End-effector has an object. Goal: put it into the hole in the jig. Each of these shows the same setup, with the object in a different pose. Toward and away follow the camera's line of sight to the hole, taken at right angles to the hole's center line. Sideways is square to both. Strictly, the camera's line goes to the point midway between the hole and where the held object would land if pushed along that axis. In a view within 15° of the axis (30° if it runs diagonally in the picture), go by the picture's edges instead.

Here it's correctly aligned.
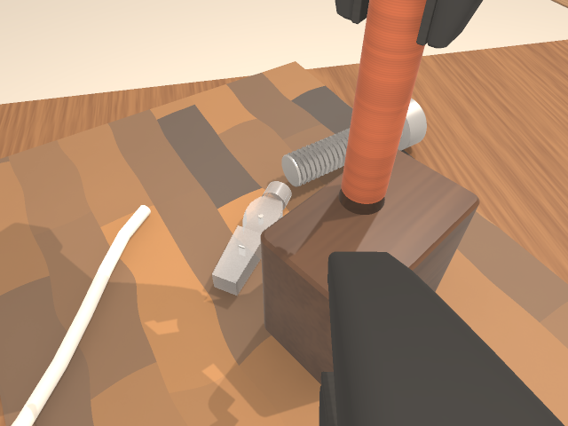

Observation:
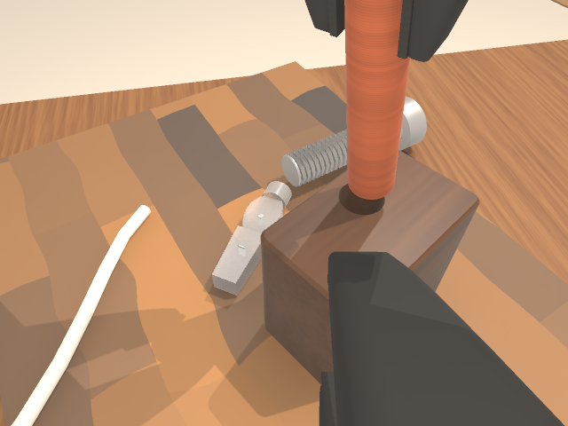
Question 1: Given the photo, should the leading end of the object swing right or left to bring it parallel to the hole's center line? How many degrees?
left, 6°

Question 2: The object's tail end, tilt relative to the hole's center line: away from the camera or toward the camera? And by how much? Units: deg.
toward, 10°

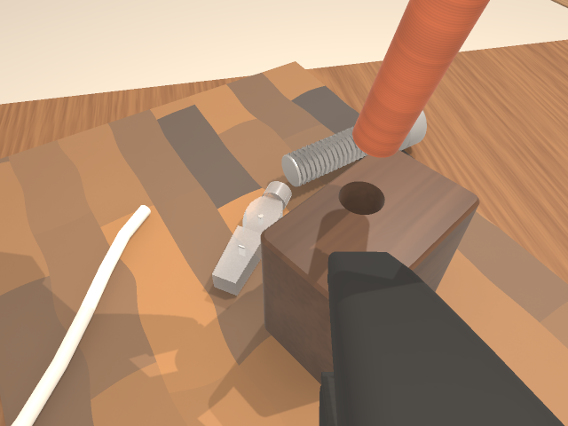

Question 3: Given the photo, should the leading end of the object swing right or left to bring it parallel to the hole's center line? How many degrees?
right, 11°

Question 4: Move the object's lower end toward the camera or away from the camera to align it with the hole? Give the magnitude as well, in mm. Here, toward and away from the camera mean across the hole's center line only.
toward, 2.0 mm

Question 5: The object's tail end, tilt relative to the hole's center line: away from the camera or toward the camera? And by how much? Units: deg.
toward, 10°

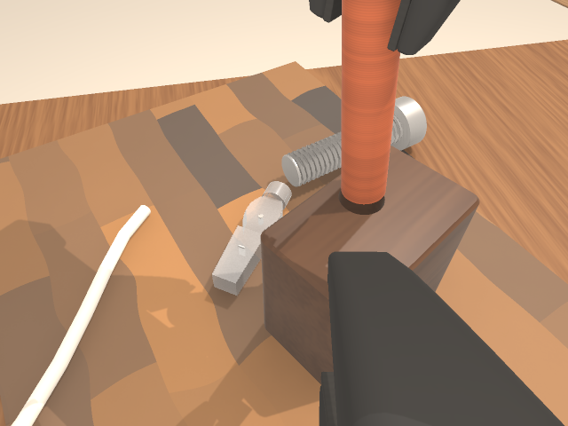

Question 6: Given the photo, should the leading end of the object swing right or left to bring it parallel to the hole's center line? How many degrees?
left, 6°

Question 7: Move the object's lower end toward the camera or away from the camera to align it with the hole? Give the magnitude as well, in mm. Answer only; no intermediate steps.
toward, 2.2 mm

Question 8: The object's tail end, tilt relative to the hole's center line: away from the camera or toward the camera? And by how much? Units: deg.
0°

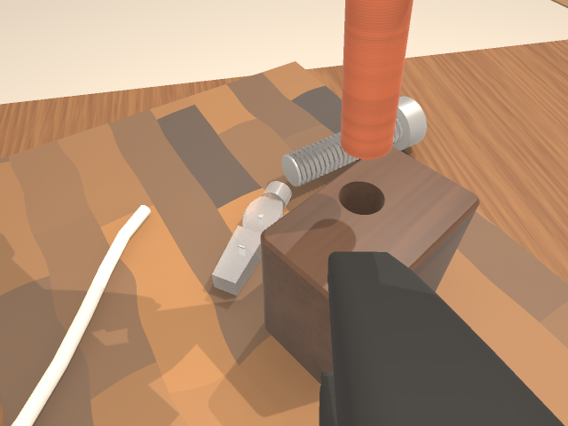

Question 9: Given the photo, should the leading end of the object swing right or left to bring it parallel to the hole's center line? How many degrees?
left, 5°

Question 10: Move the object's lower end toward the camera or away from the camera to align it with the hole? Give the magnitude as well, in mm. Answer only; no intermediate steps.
away, 3.9 mm

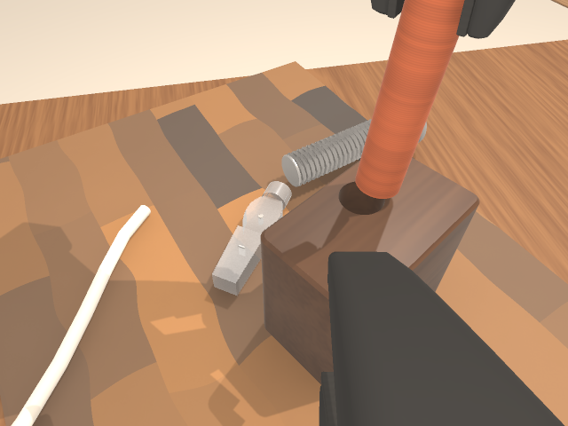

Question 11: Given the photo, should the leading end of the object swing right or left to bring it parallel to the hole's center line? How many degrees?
right, 4°

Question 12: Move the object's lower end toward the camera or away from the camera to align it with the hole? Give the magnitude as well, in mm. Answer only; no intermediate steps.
toward, 2.6 mm

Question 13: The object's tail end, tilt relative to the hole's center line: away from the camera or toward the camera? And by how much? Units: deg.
away, 3°

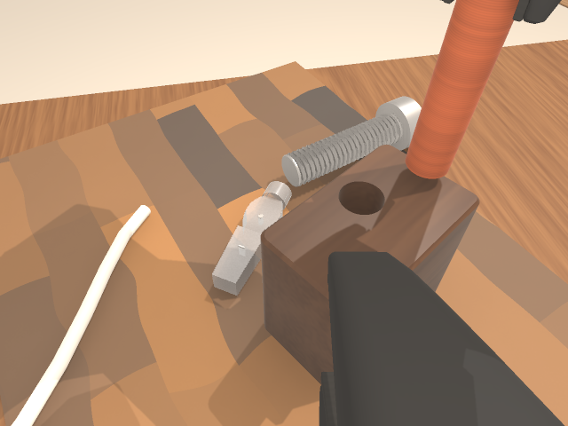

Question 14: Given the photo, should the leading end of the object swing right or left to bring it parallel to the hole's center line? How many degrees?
right, 1°

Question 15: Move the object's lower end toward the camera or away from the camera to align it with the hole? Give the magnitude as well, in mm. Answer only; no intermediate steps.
toward, 19.9 mm

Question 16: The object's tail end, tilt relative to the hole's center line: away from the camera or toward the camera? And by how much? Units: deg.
toward, 1°

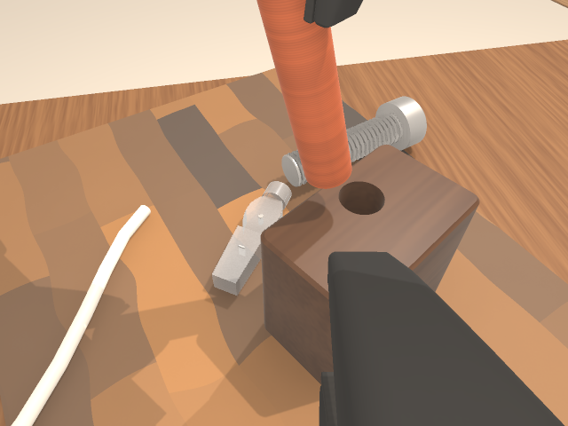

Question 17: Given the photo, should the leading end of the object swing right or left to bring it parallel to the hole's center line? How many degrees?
left, 12°

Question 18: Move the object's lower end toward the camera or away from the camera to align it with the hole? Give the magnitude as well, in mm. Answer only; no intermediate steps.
away, 4.6 mm

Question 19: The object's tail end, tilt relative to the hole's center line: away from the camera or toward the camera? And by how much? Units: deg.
toward, 6°
